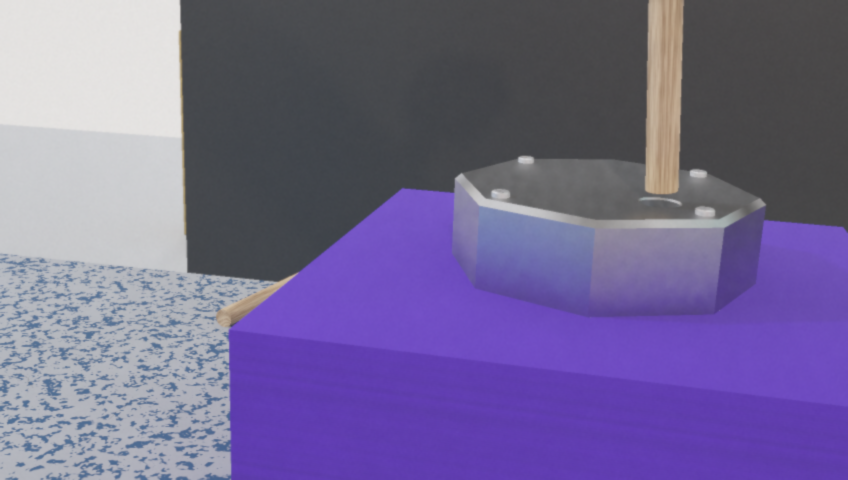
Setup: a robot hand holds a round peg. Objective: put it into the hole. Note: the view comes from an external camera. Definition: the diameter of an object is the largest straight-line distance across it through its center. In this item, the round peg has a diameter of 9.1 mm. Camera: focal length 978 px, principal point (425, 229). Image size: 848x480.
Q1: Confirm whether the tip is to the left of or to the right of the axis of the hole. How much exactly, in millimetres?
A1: 0.3 mm right
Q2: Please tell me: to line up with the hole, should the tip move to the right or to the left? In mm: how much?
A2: 0.3 mm left
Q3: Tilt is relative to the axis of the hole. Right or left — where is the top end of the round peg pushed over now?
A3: It is pushed over to the left.
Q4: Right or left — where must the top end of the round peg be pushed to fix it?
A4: It must be pushed to the right.
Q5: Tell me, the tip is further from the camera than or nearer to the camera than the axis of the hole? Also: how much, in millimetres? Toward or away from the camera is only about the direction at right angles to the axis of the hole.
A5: 3.1 mm nearer
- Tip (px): (661, 189)
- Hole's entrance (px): (659, 202)
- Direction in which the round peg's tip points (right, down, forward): [0.05, 0.95, 0.29]
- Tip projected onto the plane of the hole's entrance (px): (660, 204)
